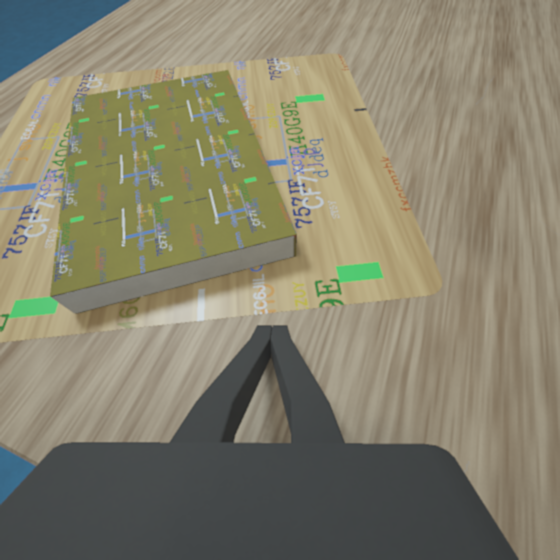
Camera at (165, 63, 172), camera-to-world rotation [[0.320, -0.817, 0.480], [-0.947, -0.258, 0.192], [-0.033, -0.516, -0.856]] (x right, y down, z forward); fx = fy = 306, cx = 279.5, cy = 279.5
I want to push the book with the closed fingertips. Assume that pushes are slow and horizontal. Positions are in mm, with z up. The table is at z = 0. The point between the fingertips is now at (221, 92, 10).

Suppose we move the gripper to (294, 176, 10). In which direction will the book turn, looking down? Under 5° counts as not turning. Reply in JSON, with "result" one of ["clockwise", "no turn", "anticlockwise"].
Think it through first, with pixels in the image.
The push goes from (272, 334) to (196, 210).
In the image, it goes mostly up.
The center of mass is at (168, 165).
The push's line passes through the center of mass.
Pushing up, through the center of mass, slides it with almost no turn.
Answer: {"result": "no turn"}
